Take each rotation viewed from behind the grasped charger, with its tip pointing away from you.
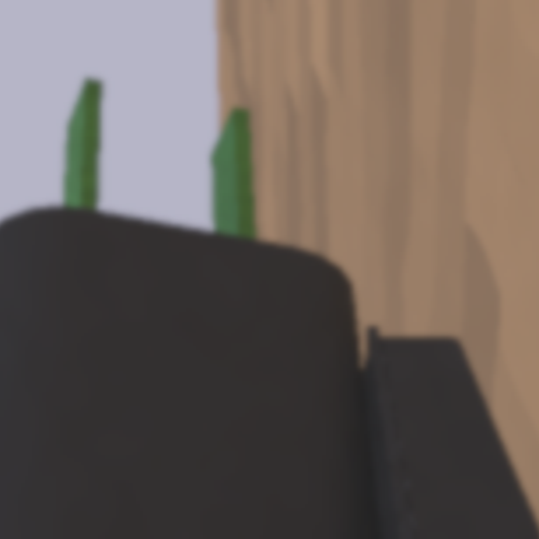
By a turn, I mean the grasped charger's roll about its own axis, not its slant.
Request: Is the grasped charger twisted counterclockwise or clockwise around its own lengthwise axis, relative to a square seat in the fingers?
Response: Clockwise
